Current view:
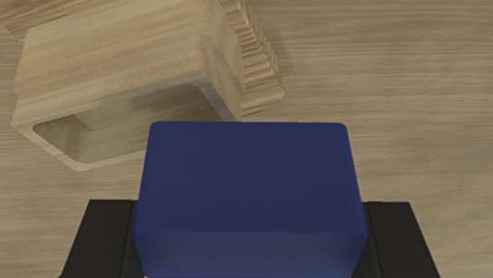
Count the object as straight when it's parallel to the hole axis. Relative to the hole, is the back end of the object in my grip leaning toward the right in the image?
No
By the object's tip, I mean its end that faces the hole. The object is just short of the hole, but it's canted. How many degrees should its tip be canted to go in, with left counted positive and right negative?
+5°
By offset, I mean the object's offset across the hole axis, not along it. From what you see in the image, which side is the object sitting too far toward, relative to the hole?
The right
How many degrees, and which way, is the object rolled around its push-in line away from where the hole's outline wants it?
20° clockwise.
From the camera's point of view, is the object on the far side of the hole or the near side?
The near side
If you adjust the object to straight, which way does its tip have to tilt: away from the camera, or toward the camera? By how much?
Toward the camera, 7 degrees
